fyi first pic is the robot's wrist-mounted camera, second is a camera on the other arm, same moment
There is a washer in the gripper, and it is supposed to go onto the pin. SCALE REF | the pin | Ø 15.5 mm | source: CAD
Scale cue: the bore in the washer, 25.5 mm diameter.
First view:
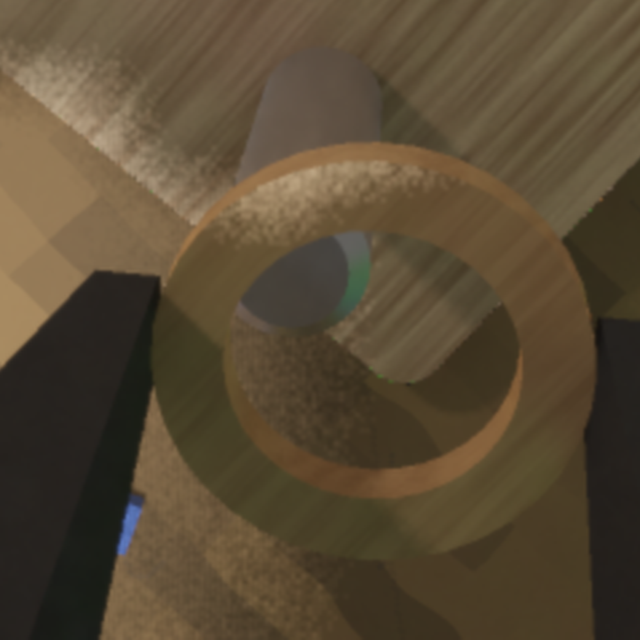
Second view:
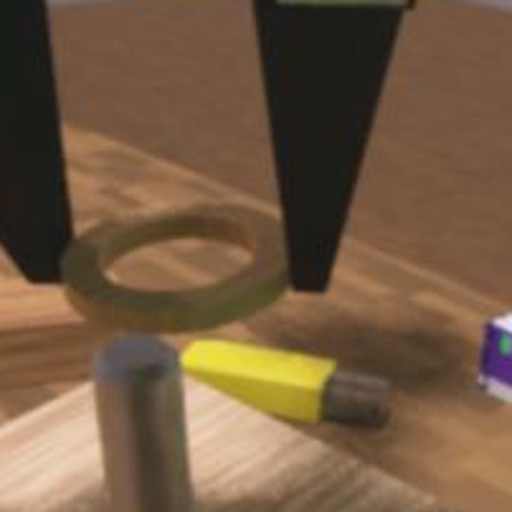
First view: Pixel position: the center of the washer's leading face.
[374, 342]

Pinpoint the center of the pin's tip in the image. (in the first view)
[289, 272]

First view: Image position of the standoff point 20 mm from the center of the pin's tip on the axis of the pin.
[269, 375]

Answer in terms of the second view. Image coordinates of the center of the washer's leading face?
[179, 274]

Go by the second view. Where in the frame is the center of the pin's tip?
[134, 351]

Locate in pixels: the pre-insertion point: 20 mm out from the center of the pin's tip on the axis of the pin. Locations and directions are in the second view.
[123, 241]

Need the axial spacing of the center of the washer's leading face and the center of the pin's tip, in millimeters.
14.0

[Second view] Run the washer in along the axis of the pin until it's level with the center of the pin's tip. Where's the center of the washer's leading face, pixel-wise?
[185, 350]

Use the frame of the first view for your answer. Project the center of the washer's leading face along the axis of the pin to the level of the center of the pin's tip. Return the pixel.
[379, 273]

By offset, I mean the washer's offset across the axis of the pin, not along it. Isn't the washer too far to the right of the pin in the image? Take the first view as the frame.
Yes

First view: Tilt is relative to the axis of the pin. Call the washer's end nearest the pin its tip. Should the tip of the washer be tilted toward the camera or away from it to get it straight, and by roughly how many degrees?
Away from the camera, 3°

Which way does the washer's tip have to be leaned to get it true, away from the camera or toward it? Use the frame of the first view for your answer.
Away

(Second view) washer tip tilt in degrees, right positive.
2
